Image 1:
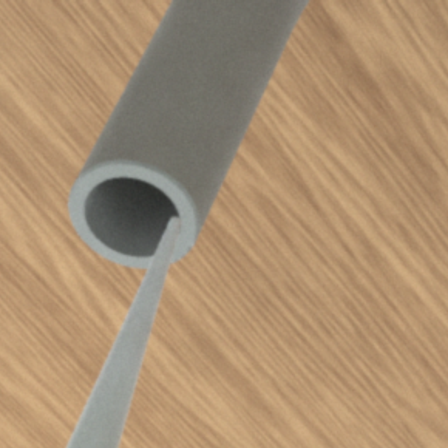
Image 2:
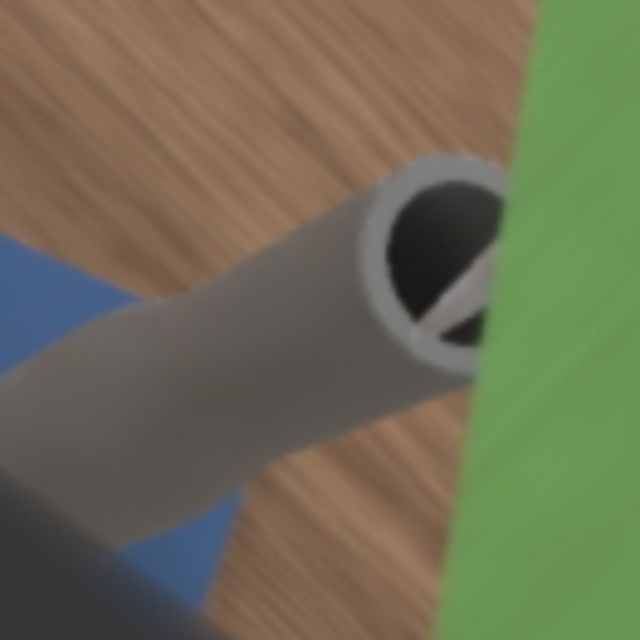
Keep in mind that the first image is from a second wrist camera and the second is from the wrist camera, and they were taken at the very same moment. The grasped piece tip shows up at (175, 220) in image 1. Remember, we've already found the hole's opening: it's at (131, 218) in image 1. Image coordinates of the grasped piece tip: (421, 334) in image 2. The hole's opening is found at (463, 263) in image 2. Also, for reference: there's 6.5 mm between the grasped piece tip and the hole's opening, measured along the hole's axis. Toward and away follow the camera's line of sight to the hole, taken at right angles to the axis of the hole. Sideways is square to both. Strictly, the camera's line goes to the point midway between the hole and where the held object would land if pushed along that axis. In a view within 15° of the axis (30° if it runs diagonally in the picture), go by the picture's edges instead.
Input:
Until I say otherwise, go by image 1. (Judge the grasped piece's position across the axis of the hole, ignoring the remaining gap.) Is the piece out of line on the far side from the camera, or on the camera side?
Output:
On the camera side, 9.0 mm.
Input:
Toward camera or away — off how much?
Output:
9.0 mm toward the camera.
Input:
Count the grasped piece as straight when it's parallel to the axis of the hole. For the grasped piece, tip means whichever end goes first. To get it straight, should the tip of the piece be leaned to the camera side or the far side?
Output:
Lean it 5.6° to the far side.
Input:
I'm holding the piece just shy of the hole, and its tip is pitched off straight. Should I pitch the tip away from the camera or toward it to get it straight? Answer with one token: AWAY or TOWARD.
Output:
AWAY
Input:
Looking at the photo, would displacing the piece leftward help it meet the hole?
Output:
Yes
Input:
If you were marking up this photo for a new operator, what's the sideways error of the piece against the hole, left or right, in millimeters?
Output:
Right, 5.8 mm
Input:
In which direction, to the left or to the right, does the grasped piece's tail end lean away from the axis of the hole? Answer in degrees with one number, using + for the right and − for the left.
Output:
+4.3
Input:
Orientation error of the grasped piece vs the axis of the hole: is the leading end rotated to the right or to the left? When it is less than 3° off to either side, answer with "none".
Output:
Left
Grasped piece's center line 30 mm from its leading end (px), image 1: (111, 397)
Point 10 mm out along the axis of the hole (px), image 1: (108, 264)
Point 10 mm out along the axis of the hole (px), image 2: (517, 237)
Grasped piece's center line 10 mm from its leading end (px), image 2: (468, 295)
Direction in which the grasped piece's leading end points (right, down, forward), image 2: [-0.34, 0.39, 0.86]
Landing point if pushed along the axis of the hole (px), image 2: (388, 348)
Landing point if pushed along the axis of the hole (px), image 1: (190, 190)
